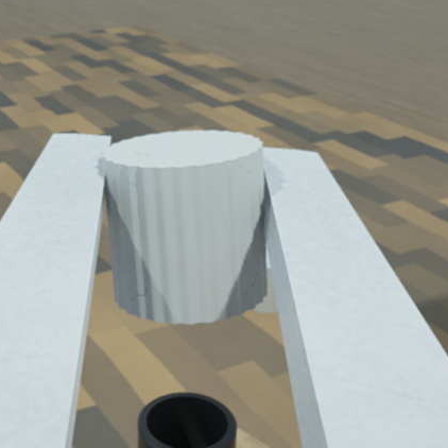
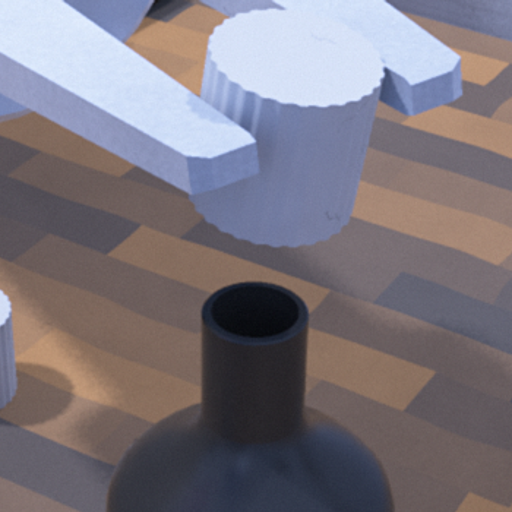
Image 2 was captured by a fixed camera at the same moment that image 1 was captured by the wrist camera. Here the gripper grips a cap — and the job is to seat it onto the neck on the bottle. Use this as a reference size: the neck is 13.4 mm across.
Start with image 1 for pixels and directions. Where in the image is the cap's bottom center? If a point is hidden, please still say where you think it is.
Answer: (190, 291)

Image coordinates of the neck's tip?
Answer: (187, 421)

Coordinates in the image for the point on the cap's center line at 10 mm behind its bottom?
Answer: (185, 217)

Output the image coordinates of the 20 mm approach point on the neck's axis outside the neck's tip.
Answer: (190, 292)

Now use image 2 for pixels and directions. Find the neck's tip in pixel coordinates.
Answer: (255, 311)

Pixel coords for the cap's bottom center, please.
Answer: (269, 194)

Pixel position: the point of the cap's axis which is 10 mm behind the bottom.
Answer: (283, 123)

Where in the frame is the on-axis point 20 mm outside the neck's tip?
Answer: (258, 172)

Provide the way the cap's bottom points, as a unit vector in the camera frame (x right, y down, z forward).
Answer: [-0.14, 0.74, 0.66]

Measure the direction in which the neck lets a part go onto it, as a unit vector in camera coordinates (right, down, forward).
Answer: [-0.01, 0.80, 0.61]

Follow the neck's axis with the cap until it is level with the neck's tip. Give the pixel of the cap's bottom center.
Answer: (266, 323)

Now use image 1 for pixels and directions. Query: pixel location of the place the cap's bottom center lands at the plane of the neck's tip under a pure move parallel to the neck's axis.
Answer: (187, 408)

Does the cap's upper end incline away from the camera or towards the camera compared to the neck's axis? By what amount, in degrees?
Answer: 7.0° away

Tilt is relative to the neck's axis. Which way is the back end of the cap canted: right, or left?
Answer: It's canted left.

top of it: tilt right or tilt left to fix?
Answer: right

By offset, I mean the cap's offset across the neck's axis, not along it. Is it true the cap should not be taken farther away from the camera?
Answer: Yes

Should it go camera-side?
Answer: Yes.
